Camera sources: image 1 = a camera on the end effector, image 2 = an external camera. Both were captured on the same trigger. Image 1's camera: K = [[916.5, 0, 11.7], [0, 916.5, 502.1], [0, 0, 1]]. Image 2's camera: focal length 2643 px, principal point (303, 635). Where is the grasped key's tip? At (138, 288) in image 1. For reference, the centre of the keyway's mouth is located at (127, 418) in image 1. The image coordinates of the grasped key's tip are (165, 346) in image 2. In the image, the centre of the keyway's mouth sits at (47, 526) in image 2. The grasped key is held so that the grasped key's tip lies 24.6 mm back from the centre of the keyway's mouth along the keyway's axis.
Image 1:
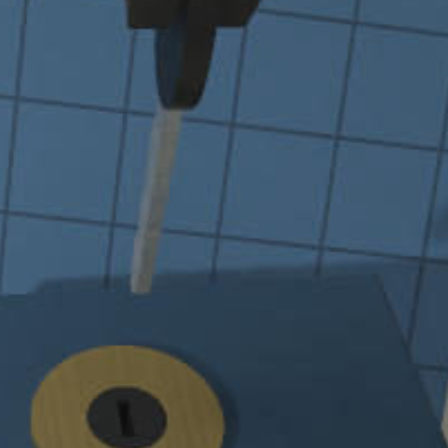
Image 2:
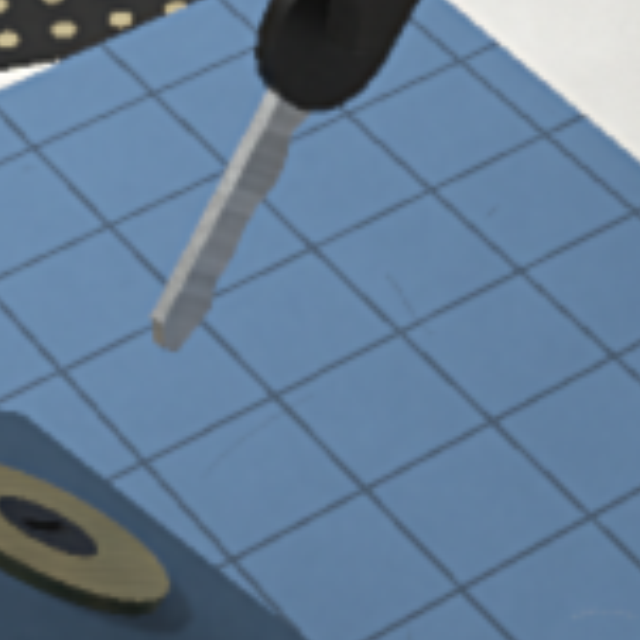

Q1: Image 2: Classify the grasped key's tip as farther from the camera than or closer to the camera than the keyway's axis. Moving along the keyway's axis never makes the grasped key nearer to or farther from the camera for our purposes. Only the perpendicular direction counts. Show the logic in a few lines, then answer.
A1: Image 2: tip at (165, 346), keyway at (47, 526)
Image 1: tip at (138, 288), keyway at (127, 418)
Let g be the gap along the axis, d the offset away from image 2's camera, and s the offset to the right in image 2
s ≈ 2.5 mm
In image 2 it looks 24.7 mm out along the axis: 0.95 g + 0.3 d = 24.7
In image 1 it looks -1.7 mm across the axis (right is positive): -0.78 d + 0.62 s = -1.7
Solving: g = 24.7 mm, d = 4.2 mm
Answer: farther
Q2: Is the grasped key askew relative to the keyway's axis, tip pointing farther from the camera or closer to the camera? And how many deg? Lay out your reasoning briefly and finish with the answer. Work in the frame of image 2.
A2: If it were straight, the grasped key would be seen about 77° from end-on
It's seen about 77° from end-on
Its tail end leans 77 - 77 = 0°
Answer: 0 degrees
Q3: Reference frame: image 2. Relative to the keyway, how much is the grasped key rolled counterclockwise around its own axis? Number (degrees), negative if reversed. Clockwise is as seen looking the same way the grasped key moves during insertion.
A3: -3
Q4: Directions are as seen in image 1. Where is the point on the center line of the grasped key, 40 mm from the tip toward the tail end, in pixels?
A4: (182, 18)
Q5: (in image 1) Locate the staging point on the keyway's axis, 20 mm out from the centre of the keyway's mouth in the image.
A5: (141, 334)
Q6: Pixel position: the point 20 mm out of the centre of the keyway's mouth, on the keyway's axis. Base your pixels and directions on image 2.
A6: (123, 378)
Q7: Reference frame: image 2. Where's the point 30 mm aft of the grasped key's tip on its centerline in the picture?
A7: (285, 115)
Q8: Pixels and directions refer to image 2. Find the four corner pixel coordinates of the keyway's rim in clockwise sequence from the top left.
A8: (19, 519), (60, 522), (74, 533), (32, 530)
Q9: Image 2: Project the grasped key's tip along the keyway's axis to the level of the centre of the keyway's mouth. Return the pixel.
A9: (71, 526)
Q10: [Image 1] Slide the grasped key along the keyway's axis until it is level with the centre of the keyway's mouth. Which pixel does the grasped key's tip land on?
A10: (120, 395)
